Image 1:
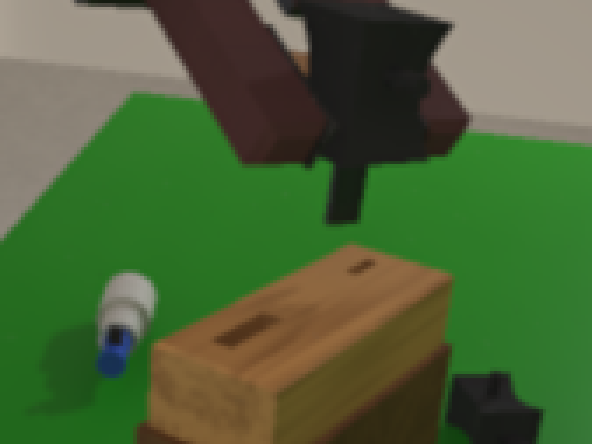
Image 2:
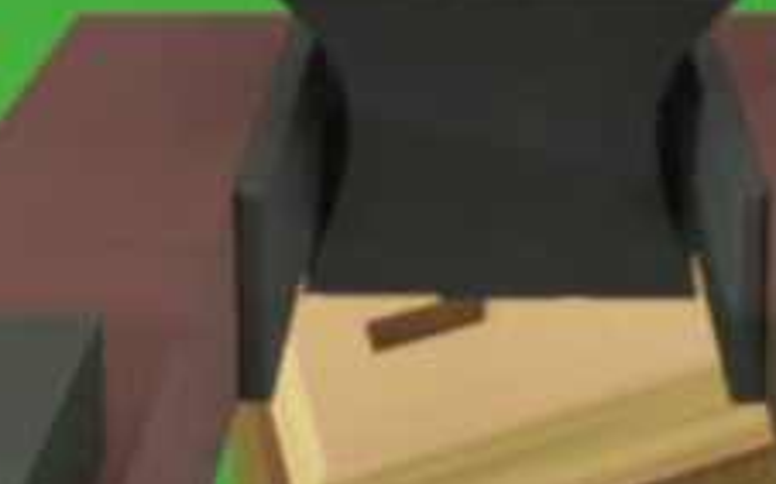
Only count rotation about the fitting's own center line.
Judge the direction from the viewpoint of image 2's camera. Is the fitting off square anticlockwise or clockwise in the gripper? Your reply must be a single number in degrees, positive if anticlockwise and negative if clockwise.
0
